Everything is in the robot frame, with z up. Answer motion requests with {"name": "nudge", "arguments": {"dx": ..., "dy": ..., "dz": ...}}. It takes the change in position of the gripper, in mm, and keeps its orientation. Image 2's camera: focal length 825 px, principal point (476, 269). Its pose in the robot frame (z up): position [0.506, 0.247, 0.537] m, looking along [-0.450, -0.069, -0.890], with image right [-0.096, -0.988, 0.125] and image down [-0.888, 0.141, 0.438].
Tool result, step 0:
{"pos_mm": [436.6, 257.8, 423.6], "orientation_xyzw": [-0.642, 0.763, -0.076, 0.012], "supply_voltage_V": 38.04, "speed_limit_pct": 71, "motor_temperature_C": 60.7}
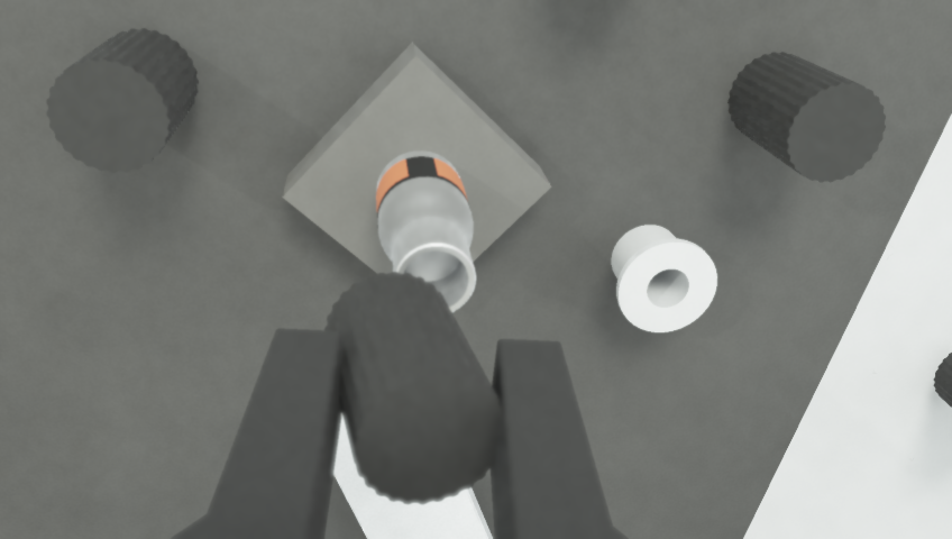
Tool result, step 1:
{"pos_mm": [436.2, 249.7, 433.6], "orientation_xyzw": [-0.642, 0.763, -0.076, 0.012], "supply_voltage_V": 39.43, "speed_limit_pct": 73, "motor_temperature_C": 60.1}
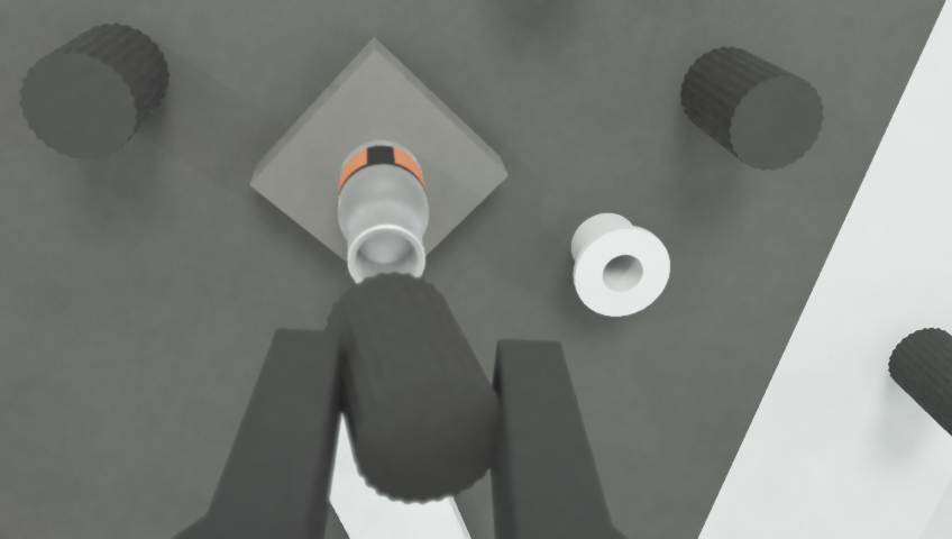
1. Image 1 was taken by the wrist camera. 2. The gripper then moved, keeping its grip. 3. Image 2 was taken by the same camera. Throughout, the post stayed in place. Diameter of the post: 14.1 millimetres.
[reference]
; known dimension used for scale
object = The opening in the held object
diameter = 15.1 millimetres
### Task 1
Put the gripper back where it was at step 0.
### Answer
{"name": "nudge", "arguments": {"dx": 0.4, "dy": 8.1, "dz": -10.0}}
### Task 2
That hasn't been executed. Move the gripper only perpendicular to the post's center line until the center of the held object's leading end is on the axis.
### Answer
{"name": "nudge", "arguments": {"dx": 3.8, "dy": -0.7, "dz": 0.0}}
